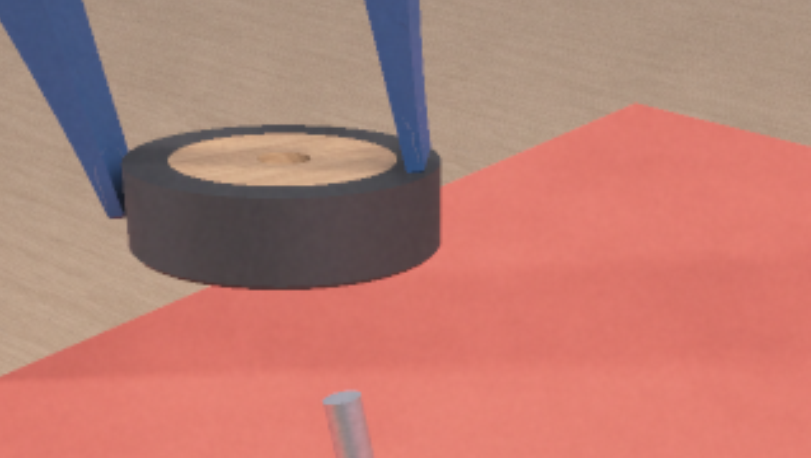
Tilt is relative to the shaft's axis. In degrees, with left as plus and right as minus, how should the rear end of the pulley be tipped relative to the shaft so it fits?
+10.0°

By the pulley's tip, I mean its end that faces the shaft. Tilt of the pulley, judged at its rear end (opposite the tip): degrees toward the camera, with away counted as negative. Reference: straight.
5.0°

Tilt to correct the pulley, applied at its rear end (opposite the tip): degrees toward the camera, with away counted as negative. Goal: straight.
-5.0°

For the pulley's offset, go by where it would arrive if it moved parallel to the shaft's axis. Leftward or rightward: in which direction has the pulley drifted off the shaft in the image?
Leftward

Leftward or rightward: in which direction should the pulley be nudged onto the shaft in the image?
Rightward
